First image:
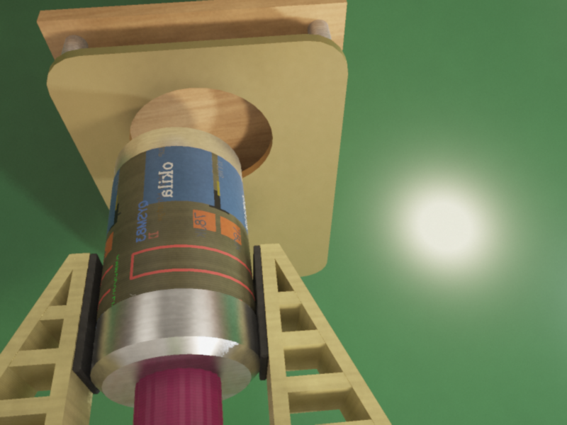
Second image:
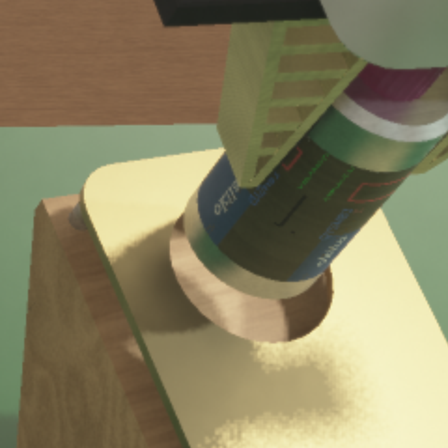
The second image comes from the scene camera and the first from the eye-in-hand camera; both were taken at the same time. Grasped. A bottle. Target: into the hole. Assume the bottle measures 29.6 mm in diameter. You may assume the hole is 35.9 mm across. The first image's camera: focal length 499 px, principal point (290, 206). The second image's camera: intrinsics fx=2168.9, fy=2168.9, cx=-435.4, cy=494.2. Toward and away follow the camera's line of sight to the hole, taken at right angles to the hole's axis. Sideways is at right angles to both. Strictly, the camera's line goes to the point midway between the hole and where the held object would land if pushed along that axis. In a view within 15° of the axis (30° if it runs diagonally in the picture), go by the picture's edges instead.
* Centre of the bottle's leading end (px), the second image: (247, 243)
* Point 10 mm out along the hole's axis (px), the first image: (202, 172)
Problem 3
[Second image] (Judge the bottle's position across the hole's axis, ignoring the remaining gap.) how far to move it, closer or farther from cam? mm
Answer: farther, 4.1 mm
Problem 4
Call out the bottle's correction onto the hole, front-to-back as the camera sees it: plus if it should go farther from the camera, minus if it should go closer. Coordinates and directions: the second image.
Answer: +4.1 mm
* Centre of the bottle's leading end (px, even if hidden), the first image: (179, 167)
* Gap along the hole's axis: 8.7 mm
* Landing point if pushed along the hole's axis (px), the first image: (180, 141)
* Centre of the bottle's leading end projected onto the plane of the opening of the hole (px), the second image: (227, 266)
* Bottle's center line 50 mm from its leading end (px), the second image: (380, 81)
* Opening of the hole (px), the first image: (202, 142)
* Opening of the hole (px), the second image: (252, 266)
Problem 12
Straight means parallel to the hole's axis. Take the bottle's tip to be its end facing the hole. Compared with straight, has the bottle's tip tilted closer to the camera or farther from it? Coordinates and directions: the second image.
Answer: Closer to the camera.
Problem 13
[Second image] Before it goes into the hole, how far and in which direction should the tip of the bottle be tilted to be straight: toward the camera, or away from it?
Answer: 4° away from the camera
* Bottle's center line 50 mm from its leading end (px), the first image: (178, 366)
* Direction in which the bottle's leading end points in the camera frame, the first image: [-0.14, -0.77, 0.63]
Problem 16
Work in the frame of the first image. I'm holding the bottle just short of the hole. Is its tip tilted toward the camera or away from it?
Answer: Away from the camera.
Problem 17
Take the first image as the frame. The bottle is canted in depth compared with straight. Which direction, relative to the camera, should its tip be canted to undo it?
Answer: Toward the camera
